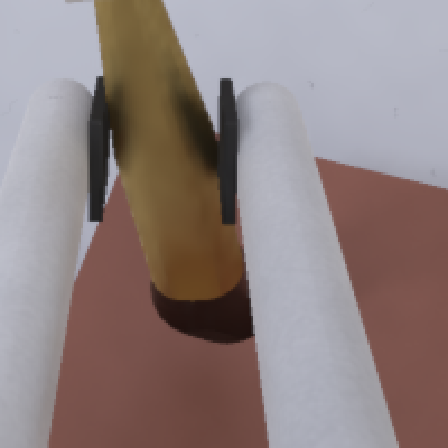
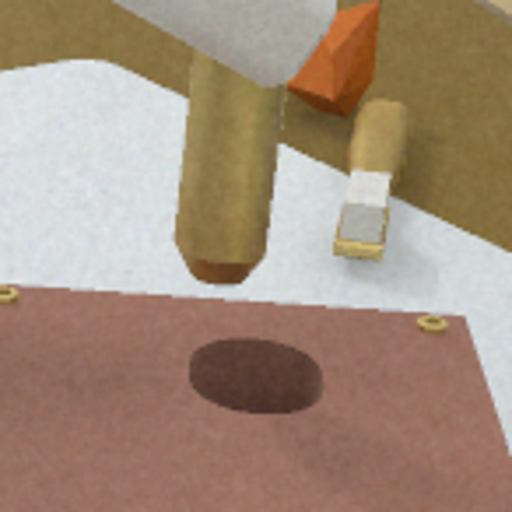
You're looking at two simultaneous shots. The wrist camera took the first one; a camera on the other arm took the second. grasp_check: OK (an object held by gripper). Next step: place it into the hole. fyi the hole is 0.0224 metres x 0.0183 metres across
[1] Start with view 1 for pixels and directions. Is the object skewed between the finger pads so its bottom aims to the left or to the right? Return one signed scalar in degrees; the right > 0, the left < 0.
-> 10
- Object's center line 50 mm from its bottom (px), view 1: (146, 74)
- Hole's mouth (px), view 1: (213, 289)
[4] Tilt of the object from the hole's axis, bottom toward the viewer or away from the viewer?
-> Toward
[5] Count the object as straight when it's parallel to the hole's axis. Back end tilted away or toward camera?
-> away
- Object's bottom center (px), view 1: (200, 281)
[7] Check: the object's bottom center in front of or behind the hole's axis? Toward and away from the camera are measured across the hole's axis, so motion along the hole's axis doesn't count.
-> In front
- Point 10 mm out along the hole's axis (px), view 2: (262, 310)
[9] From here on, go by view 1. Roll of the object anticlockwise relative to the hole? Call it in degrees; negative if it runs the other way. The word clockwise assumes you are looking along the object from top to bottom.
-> 17
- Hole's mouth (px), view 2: (255, 374)
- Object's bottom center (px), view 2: (215, 275)
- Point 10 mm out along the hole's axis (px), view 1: (212, 259)
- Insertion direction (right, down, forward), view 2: [0.00, 0.89, 0.46]
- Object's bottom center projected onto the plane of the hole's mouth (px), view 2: (206, 371)
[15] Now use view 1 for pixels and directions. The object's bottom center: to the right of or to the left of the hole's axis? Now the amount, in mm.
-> Left, 2.1 mm
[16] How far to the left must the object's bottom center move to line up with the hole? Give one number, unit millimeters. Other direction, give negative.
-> -2.1
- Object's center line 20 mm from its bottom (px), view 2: (232, 131)
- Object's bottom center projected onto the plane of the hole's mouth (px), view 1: (202, 325)
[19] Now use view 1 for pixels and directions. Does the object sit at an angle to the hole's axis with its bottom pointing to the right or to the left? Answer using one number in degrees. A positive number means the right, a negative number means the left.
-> 7
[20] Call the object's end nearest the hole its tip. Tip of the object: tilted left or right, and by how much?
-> Right by 7°
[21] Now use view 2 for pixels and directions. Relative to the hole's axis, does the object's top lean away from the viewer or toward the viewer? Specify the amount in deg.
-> Away, 8°
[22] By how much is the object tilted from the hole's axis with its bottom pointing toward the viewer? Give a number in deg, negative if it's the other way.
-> 8
